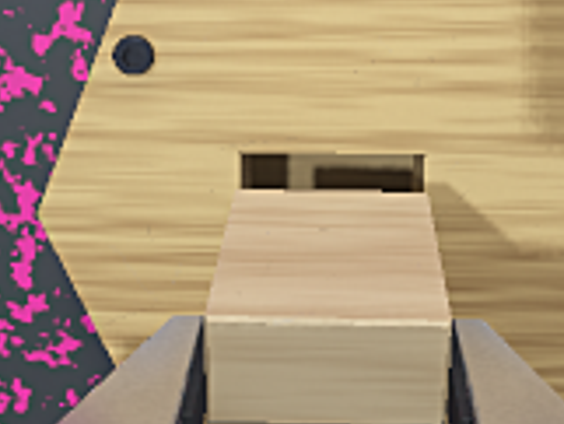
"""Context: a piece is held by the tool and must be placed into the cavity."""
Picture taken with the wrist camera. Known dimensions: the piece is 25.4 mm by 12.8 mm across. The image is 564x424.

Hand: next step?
It's lined up and straight, so push it straight in.
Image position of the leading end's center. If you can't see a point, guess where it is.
[330, 233]
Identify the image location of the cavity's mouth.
[331, 198]
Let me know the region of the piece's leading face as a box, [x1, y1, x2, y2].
[239, 191, 423, 275]
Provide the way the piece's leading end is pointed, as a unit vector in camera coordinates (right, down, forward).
[0.02, -0.31, 0.95]
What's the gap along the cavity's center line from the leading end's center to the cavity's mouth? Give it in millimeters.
12 mm
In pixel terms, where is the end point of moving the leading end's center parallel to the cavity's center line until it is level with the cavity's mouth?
[331, 200]
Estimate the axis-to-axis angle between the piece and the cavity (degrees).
0
